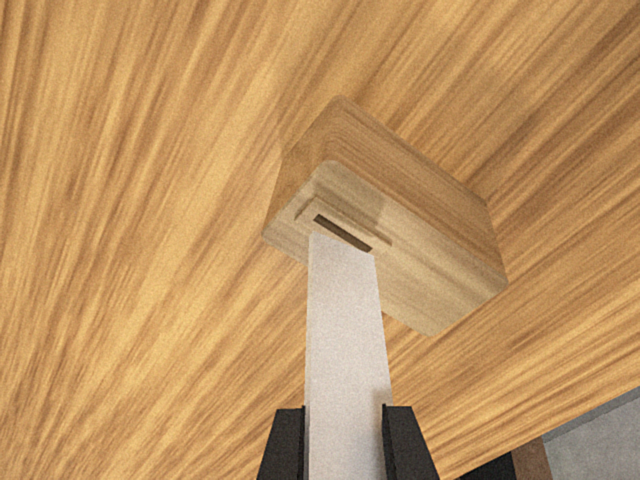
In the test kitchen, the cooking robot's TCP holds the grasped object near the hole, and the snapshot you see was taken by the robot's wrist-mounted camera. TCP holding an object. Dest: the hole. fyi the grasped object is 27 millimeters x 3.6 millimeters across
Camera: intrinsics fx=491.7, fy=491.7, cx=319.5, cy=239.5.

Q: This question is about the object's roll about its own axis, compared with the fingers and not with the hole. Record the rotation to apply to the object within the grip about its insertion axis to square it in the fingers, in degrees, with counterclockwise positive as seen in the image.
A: +30.0°
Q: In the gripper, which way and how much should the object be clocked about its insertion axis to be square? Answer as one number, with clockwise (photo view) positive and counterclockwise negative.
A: -30.0°
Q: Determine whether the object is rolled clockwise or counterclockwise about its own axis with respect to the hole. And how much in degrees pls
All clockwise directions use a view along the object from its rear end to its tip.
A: 8.3° counterclockwise
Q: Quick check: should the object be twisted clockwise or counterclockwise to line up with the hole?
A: clockwise
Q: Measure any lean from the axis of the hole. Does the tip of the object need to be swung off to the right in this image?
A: Yes.
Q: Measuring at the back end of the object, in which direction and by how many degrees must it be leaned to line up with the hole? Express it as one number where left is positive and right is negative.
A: +5.3°
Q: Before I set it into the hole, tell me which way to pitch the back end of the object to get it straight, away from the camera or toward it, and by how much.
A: Away from the camera by 2.1°
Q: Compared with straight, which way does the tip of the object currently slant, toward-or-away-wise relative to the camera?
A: Away from the camera
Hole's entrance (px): (343, 234)
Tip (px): (341, 246)
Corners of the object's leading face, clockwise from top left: (313, 230), (373, 255), (368, 261), (309, 236)
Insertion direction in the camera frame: [0.09, -0.64, 0.76]
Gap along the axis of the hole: 7.6 mm
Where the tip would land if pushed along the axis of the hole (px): (343, 234)
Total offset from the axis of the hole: 0.2 mm
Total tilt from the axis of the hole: 5.7°
